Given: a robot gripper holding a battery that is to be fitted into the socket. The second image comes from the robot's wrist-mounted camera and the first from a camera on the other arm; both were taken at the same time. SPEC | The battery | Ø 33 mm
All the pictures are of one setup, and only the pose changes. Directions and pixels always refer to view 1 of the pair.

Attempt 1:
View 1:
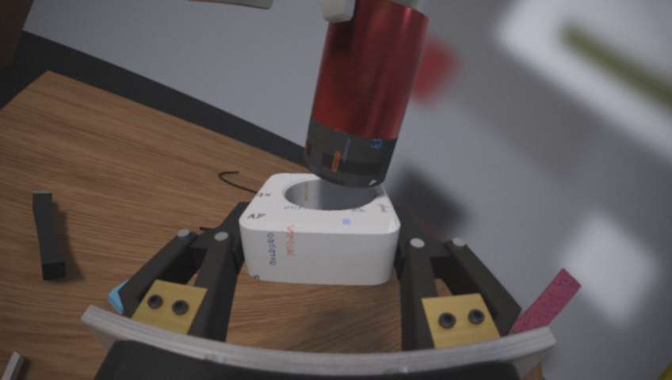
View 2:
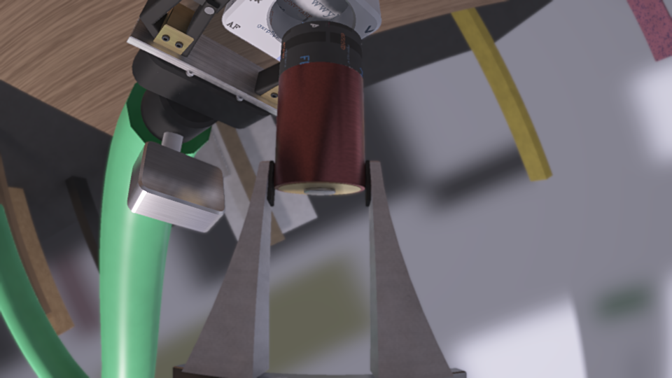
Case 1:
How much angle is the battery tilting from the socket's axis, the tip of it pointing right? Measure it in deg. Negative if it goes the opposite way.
-10

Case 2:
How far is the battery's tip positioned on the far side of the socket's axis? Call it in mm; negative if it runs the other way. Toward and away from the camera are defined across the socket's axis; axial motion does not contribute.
1

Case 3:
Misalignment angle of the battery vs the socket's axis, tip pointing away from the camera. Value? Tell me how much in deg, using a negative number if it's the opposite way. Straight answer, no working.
9
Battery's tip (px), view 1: (344, 166)

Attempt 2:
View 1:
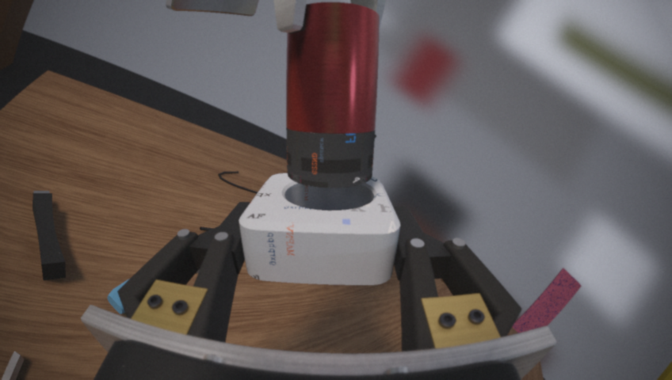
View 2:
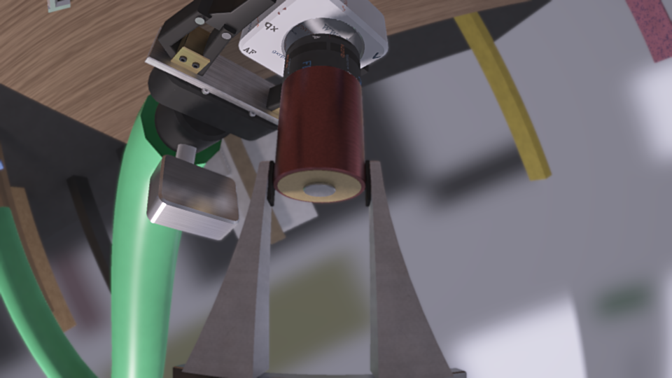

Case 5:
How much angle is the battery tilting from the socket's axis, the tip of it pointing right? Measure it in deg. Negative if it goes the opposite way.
0

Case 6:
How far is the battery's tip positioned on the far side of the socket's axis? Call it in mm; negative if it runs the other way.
0

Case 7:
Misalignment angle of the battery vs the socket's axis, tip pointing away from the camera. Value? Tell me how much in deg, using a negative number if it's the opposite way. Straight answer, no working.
0
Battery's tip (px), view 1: (329, 174)

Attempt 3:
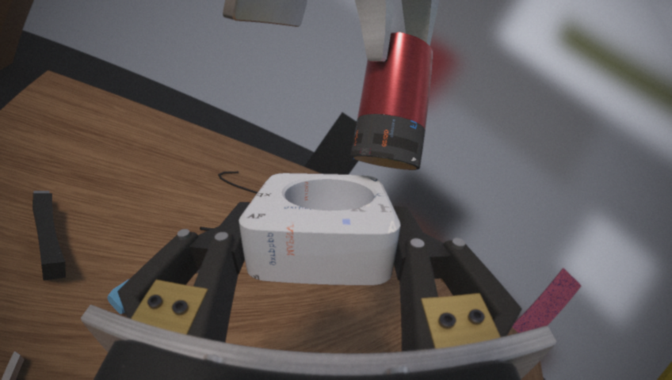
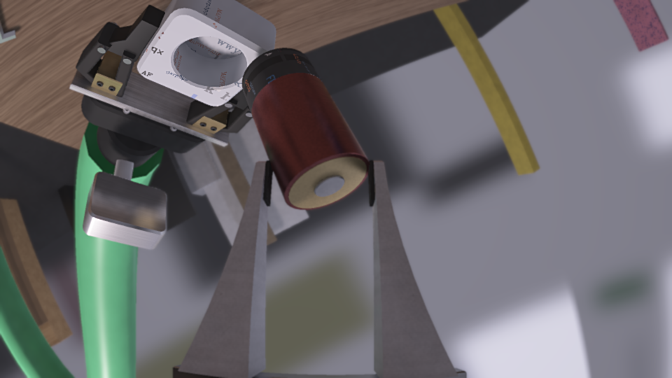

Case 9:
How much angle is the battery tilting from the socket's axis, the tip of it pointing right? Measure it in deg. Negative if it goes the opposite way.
-7

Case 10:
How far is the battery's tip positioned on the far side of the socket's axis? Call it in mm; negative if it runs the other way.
22

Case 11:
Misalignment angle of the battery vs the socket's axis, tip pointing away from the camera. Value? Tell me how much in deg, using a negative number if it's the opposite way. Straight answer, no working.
-21
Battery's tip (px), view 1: (385, 163)

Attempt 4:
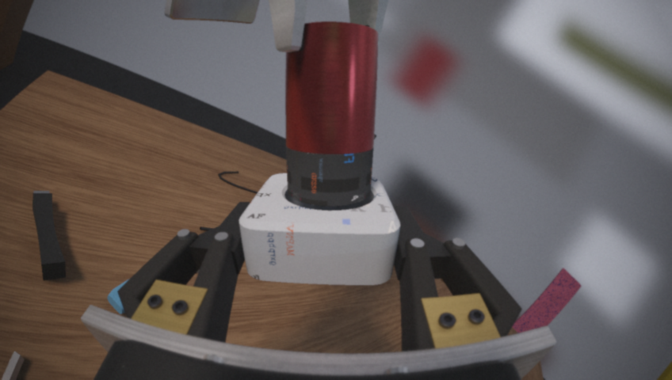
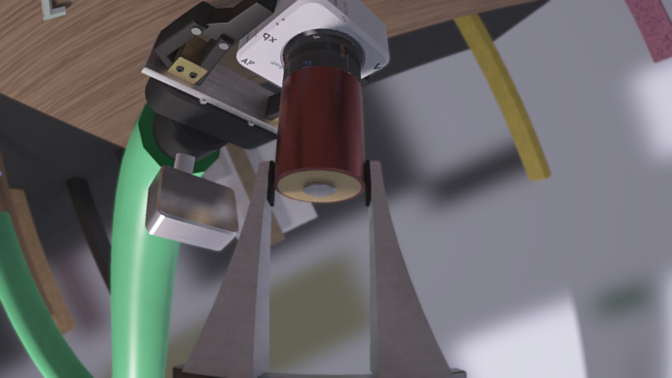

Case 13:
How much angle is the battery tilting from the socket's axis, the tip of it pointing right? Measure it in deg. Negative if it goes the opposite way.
0

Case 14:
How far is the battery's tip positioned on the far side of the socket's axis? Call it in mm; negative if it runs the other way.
0

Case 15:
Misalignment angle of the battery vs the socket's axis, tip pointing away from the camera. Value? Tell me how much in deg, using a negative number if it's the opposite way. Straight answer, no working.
0
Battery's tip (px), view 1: (329, 190)

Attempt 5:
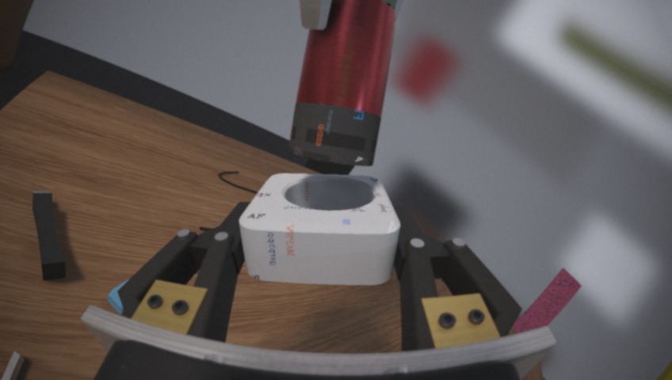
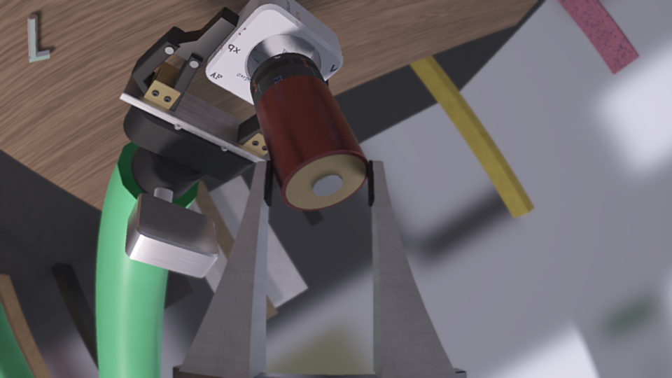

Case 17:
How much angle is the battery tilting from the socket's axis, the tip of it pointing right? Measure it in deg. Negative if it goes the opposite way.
-8

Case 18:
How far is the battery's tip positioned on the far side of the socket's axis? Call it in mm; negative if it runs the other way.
1

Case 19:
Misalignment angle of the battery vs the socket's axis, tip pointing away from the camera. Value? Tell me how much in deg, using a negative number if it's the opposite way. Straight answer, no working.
-9
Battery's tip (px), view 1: (330, 158)

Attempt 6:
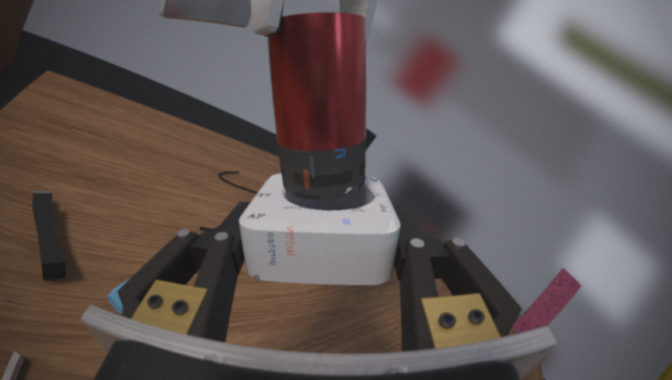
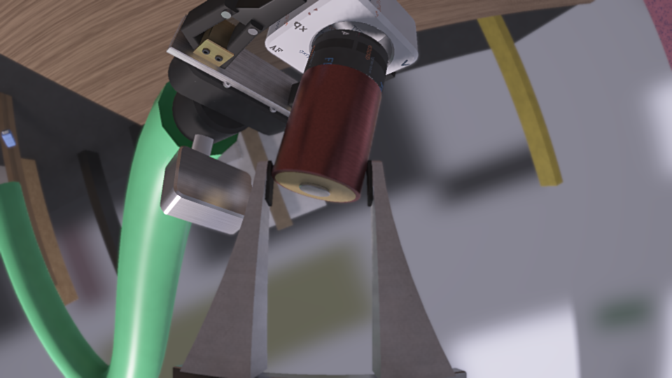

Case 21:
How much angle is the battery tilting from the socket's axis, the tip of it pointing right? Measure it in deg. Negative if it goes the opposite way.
3

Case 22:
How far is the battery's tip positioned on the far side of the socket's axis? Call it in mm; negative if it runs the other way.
2

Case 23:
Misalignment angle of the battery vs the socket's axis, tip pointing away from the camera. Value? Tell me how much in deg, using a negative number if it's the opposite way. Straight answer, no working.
9
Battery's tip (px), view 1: (323, 179)
